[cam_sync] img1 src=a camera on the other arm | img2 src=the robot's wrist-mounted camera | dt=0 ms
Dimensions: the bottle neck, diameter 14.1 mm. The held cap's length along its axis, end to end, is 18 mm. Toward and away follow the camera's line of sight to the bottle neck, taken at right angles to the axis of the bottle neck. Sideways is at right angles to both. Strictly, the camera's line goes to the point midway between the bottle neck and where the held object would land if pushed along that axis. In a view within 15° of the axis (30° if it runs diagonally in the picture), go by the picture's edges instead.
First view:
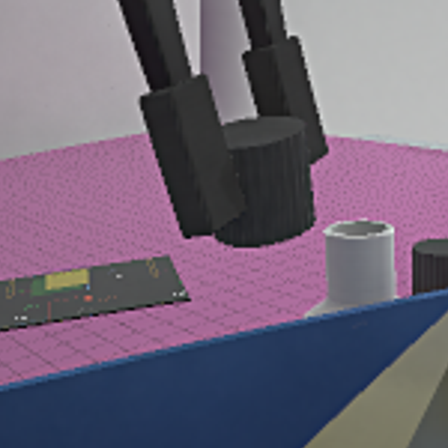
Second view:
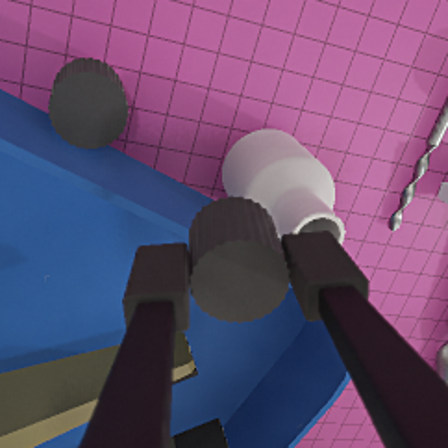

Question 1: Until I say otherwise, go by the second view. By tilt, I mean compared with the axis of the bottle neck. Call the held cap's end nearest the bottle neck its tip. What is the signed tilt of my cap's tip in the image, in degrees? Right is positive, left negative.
8.2°
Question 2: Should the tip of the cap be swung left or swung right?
It should be swung left.
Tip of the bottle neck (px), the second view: [317, 239]
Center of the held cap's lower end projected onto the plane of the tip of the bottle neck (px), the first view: [266, 253]
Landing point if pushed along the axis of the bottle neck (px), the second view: [226, 224]
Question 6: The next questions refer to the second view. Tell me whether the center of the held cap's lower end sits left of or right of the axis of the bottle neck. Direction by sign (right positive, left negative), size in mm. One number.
-15.8
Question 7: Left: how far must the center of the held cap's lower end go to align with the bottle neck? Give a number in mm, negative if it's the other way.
-15.8
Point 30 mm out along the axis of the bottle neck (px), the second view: [379, 318]
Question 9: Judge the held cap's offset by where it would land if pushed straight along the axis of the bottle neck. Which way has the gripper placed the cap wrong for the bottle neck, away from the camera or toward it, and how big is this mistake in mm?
Toward the camera, 17.6 mm.
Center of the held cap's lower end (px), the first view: [264, 225]
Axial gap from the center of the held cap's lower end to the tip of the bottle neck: 5.2 mm
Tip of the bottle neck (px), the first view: [359, 228]
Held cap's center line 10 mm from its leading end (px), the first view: [256, 173]
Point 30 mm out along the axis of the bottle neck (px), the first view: [358, 77]
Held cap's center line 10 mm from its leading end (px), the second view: [236, 260]
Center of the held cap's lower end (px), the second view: [231, 235]
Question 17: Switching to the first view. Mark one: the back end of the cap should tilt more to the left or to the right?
right
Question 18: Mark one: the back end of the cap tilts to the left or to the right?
left
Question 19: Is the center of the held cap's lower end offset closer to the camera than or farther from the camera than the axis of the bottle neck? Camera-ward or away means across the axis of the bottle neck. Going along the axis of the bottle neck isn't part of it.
Closer
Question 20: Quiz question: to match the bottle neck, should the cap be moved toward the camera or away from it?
Away from it
